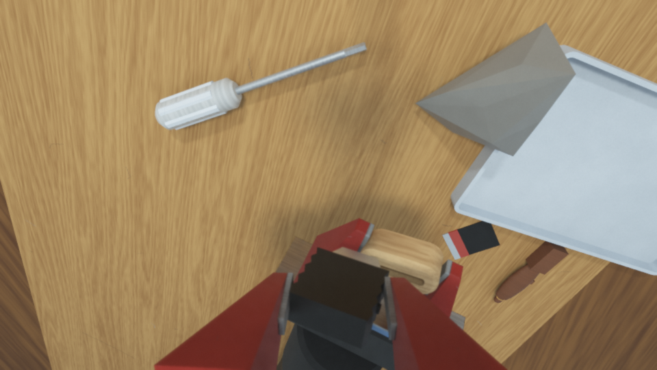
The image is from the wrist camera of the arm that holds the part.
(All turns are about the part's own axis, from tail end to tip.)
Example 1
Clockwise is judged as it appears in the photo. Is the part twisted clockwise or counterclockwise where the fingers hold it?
clockwise

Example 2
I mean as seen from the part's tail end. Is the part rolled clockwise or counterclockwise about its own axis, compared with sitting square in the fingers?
clockwise

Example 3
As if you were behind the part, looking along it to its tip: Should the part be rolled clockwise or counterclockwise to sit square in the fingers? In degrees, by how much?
counterclockwise, 6 degrees

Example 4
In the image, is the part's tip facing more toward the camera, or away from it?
away
